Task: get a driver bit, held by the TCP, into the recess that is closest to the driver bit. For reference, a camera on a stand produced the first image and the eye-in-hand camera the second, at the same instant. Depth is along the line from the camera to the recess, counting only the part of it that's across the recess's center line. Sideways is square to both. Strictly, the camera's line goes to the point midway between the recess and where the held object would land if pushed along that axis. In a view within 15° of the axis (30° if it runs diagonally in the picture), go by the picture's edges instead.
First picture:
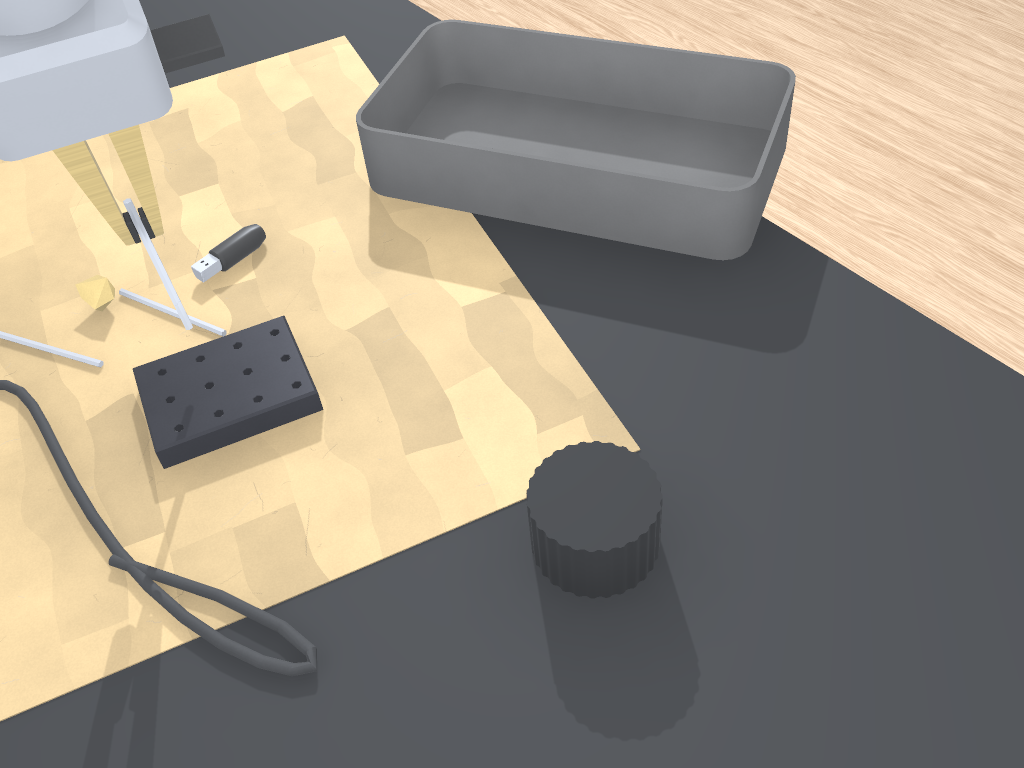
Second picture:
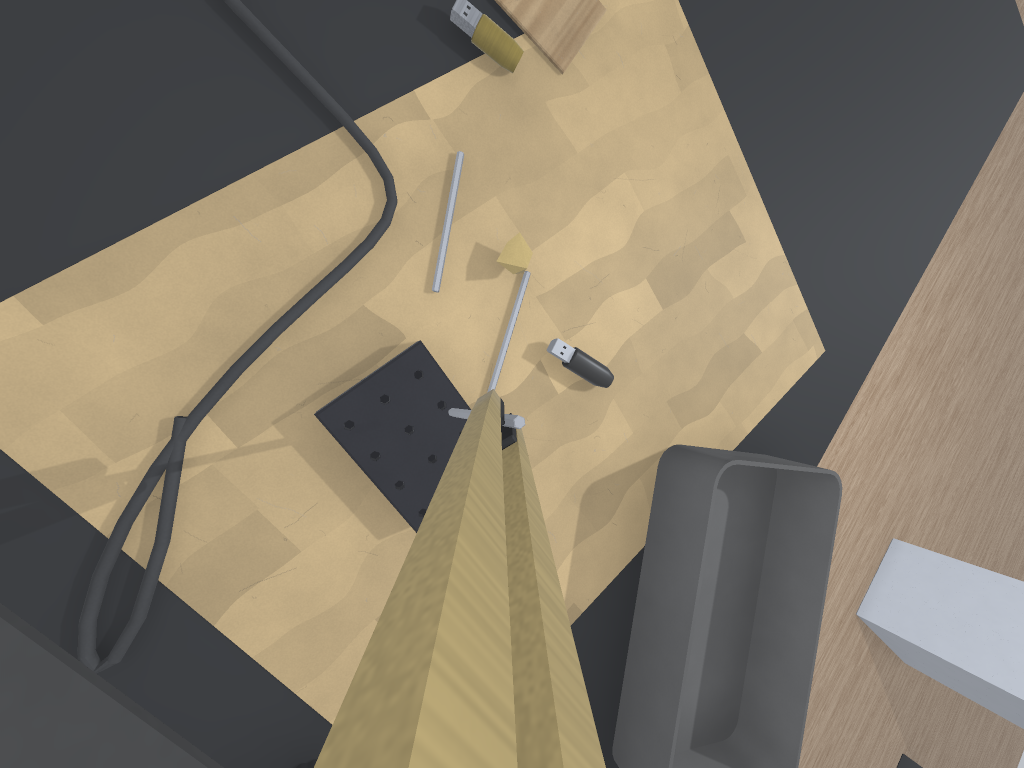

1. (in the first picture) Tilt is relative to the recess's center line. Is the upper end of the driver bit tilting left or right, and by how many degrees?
Left, 2.5 degrees

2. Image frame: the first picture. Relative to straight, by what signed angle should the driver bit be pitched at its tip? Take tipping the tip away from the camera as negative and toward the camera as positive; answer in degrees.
-4.7°

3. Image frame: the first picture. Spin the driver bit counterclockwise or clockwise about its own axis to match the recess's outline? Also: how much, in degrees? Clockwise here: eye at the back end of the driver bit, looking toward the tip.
Unclear from this view: probably between 19.0° clockwise and 10.0° counterclockwise. I'd look again from closer, or from another side.
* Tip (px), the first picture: (189, 327)
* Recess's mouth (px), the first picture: (200, 358)
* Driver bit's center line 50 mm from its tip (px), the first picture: (144, 235)
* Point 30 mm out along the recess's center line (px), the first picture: (179, 310)
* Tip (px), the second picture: (452, 412)
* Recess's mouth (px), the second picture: (441, 405)
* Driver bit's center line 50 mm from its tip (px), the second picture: (495, 418)
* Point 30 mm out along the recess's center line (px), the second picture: (457, 413)
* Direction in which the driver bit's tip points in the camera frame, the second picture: [-0.40, 0.03, 0.92]
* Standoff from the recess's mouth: 19.1 mm
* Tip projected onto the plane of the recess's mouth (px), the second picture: (442, 407)
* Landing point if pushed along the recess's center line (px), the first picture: (202, 358)

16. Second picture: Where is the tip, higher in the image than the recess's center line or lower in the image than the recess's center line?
Lower

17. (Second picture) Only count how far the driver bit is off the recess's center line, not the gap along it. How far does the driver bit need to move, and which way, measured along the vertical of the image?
0.8 mm toward the top
